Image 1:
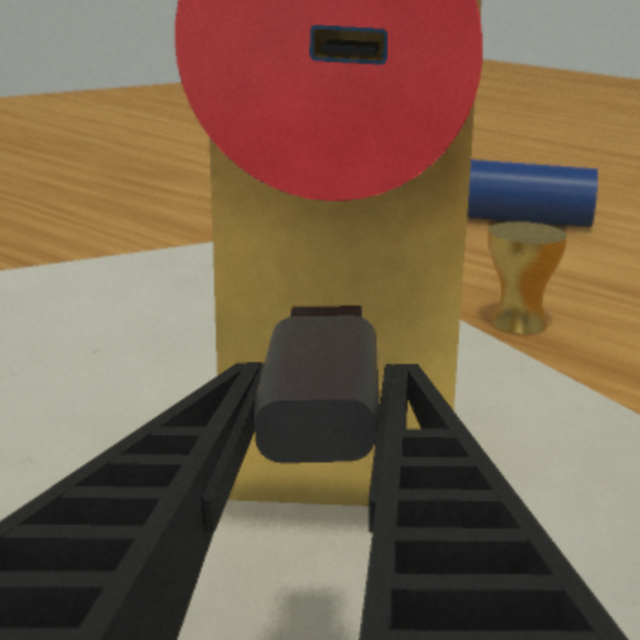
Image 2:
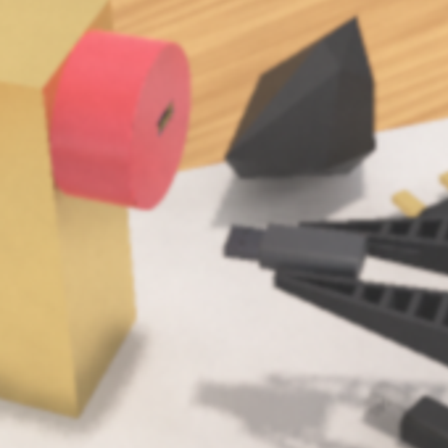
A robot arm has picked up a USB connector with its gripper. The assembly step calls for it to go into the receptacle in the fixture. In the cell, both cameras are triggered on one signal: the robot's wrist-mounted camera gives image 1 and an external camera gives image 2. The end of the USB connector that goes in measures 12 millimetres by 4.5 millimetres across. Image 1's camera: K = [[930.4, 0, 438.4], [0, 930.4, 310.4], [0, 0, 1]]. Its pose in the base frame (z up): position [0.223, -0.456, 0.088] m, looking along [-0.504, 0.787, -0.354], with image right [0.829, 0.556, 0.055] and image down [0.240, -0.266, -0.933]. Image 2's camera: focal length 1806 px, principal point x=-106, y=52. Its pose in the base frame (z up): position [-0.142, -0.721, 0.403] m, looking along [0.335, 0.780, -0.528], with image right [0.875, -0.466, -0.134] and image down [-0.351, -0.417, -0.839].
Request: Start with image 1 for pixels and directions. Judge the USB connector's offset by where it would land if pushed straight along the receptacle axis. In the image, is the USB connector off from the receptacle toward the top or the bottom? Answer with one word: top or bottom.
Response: bottom
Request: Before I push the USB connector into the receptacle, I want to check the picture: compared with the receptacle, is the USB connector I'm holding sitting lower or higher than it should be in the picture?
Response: lower
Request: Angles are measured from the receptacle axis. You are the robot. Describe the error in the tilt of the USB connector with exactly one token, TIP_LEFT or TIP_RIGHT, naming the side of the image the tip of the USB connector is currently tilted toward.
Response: TIP_LEFT
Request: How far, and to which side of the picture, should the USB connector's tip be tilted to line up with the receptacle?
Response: 4° to the right
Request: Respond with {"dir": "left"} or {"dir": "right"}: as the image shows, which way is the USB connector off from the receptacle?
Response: {"dir": "left"}
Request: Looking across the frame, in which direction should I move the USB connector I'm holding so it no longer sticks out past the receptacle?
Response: To the right.
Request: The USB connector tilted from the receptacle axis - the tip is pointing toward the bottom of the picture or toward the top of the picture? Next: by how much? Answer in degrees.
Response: down, 1 deg
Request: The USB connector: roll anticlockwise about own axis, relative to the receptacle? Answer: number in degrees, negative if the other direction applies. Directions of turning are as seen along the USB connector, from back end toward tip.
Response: 2
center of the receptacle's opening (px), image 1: x=348, y=44
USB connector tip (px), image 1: x=327, y=317
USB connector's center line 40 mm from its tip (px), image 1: x=316, y=420
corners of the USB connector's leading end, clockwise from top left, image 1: x=291, y=306, x=361, y=305, x=362, y=329, x=292, y=330
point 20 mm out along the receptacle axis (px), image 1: x=337, y=56
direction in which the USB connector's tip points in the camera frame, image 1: [-0.08, -0.33, 0.94]
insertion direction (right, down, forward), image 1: [-0.01, -0.36, 0.93]
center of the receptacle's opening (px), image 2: x=165, y=117
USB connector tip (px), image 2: x=227, y=241
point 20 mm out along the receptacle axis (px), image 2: x=226, y=128
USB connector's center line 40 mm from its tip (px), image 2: x=352, y=257
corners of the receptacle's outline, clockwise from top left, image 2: x=171, y=101, x=172, y=113, x=158, y=134, x=158, y=122
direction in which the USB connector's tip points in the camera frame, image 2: [-0.90, -0.09, 0.42]
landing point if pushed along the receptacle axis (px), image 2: x=171, y=229
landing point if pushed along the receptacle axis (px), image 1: x=337, y=281
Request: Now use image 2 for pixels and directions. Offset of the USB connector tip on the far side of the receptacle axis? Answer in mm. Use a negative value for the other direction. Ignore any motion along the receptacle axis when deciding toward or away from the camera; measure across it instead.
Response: 26.7
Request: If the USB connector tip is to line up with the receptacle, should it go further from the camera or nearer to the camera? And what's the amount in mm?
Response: nearer, 26.7 mm
